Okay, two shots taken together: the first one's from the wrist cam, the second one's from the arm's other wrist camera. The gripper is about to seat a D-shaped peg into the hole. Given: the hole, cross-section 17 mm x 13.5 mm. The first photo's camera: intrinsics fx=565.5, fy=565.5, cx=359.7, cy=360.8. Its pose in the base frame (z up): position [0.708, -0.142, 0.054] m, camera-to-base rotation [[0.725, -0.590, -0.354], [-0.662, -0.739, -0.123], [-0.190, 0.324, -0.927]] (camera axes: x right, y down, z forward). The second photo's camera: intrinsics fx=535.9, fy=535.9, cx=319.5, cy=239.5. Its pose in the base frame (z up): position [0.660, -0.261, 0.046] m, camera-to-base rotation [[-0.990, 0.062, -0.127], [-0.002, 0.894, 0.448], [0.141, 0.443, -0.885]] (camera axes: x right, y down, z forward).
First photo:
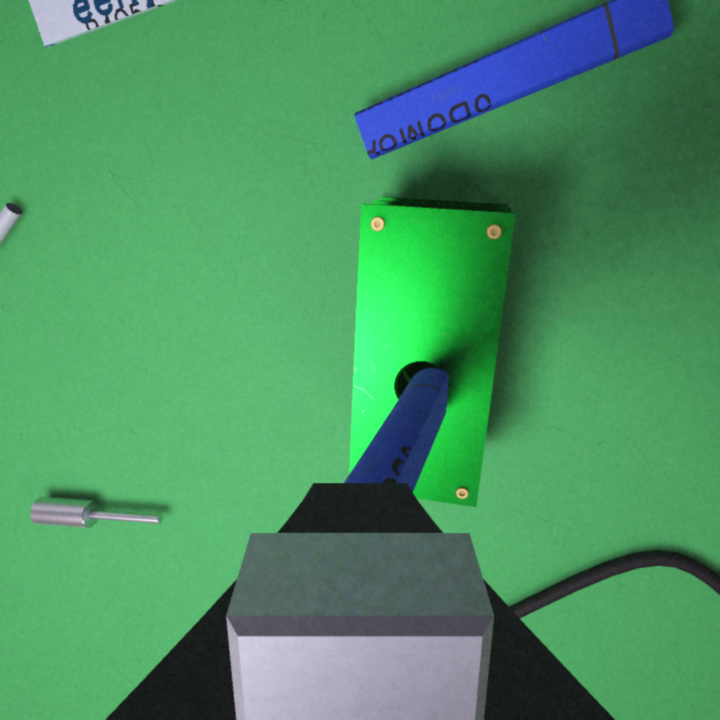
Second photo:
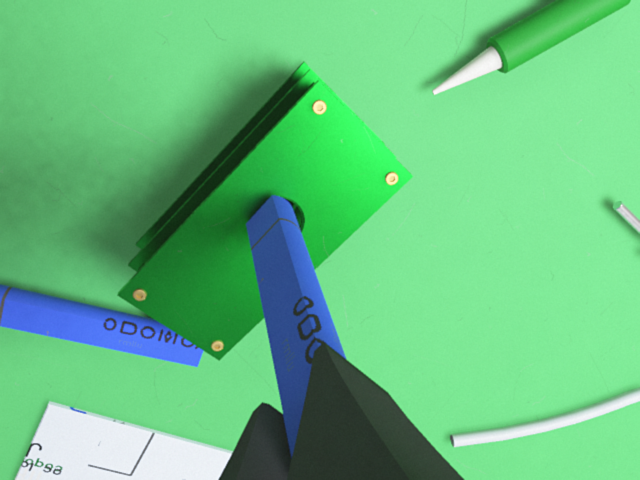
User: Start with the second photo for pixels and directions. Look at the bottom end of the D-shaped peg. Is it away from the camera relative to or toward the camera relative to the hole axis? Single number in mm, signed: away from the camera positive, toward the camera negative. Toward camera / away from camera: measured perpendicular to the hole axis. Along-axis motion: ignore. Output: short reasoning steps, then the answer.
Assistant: The second photo: tip at (269, 217), hole at (277, 221)
The first photo: tip at (433, 391), hole at (421, 387)
Let g be the gap along the axis, d the offset away from the second photo's camera, and s the offset to the right in the second photo
s ≈ -2.4 mm
In the second photo it looks -1.9 mm out along the axis: 0.42 g + 0.91 d + 0.01 s = -1.9
In the first photo it looks 0.5 mm out along the axis: 0.38 g - 0.48 d + 0.79 s = 0.5
Solving: g = 2.3 mm, d = -3.1 mm
Answer: -3.1
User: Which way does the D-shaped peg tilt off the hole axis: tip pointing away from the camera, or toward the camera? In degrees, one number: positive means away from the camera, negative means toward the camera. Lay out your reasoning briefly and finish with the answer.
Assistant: Tip at (269, 217)
50 mm back along its center line: (295, 310)
If it were straight, that would be at (281, 297)
The difference has a component of 15.6 px away from the camera
At about 3.3 px/mm, that's 15.6 / 3.3 = 4.7 mm
Its tail end leans asin(4.7 / 50) = 5° that way, so its tip points toward the camera
Answer: -5
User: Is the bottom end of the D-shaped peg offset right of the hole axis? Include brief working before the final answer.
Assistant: Tip at (269, 217), hole at (277, 221)
Gap along the axis ≈ 2.5 mm
Pushed straight in, it lands at (269, 214)
Its miss has a component of 7.2 px left
Scale that way ≈ 2.96 px/mm
Offset = 7.2 / 2.96 = 2.4 mm
Answer: no
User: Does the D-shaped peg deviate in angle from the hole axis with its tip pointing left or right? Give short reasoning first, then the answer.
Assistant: Tip at (269, 217)
50 mm back along its center line: (295, 310)
If it were straight, that would be at (281, 297)
The difference has a component of 12.1 px right
At about 3.96 px/mm, that's 12.1 / 3.96 = 3.1 mm
Its tail end leans asin(3.1 / 50) = 4° that way, so its tip points left
Answer: left
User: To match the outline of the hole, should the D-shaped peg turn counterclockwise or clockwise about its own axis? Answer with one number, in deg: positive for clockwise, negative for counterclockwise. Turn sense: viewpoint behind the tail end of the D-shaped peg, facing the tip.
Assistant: 3
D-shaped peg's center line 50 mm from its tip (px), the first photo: (396, 462)
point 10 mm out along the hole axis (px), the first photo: (419, 398)
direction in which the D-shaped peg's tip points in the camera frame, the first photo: [0.30, -0.30, 0.91]
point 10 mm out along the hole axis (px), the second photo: (279, 234)
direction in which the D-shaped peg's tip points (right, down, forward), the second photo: [-0.21, -0.51, 0.83]
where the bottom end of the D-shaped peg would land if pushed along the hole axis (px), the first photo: (433, 389)
